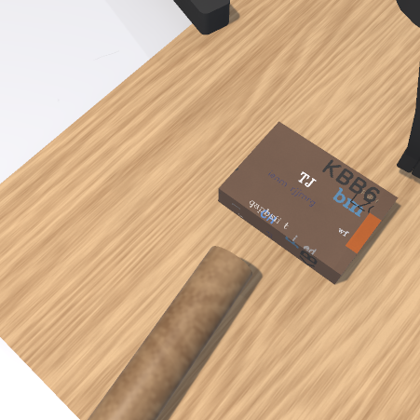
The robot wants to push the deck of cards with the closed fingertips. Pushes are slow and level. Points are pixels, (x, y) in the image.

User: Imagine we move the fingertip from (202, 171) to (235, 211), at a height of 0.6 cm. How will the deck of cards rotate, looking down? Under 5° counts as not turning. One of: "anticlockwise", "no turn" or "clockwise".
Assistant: anticlockwise
